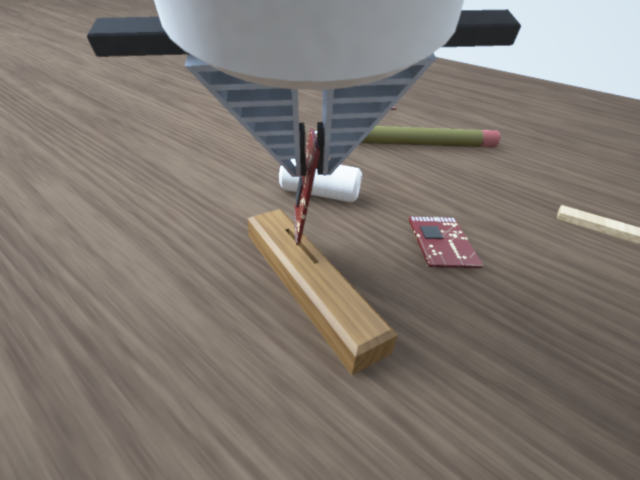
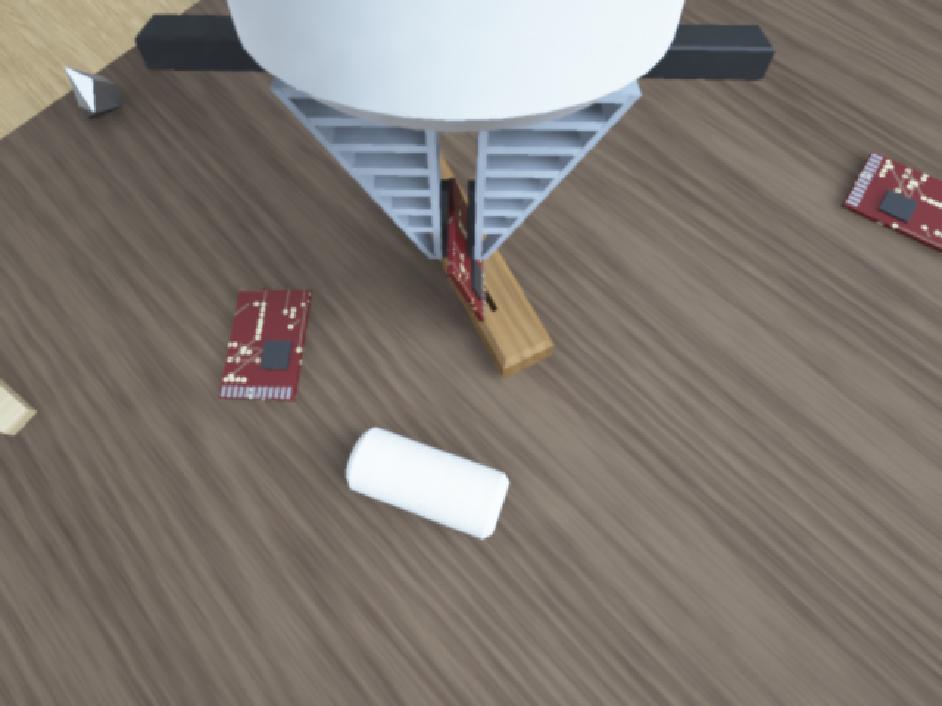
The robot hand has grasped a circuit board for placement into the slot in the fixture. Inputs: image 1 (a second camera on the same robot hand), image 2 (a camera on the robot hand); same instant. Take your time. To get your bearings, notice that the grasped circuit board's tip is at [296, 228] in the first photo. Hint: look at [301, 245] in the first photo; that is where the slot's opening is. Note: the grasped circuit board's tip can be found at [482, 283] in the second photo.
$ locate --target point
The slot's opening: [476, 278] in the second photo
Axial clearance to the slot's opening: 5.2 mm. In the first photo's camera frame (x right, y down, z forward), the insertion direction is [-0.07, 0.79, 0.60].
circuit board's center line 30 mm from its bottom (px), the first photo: [310, 162]
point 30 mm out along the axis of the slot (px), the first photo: [304, 181]
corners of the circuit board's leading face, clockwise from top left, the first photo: [293, 214], [297, 214], [299, 246], [295, 245]
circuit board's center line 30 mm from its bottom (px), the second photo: [459, 240]
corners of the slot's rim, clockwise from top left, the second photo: [456, 248], [462, 245], [498, 309], [492, 312]
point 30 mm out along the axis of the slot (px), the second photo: [470, 227]
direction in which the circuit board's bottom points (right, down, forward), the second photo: [0.21, 0.24, 0.95]
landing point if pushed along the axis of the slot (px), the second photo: [482, 290]
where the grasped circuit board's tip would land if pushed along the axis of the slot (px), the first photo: [296, 238]
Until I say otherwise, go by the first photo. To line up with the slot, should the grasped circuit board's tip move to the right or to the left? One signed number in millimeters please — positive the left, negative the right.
-2.2
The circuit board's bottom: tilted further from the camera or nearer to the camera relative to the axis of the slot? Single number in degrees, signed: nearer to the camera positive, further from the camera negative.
5
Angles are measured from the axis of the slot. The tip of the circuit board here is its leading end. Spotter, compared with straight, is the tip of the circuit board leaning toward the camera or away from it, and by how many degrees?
Toward the camera, 5°
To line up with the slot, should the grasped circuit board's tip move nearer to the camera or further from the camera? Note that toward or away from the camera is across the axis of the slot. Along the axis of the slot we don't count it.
nearer
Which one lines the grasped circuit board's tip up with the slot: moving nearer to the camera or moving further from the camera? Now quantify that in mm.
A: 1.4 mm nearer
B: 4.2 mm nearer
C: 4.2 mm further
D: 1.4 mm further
B
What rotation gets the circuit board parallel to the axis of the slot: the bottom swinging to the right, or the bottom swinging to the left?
right
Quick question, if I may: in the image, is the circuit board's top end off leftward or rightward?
It is off 8° rightward.
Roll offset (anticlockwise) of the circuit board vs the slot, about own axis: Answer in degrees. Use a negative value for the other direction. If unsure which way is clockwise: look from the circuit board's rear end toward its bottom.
-27
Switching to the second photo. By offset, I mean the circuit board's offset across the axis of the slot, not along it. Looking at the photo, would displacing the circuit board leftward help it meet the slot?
Yes
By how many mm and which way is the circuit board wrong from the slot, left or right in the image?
1.5 mm right
